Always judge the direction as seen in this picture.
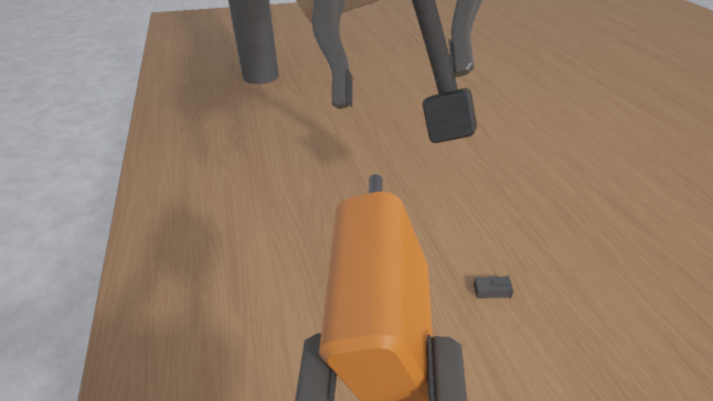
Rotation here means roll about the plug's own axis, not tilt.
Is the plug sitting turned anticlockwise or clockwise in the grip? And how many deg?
18.9° anticlockwise
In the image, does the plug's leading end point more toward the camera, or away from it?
away
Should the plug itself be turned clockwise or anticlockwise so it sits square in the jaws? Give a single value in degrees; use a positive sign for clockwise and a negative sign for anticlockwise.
+18.9
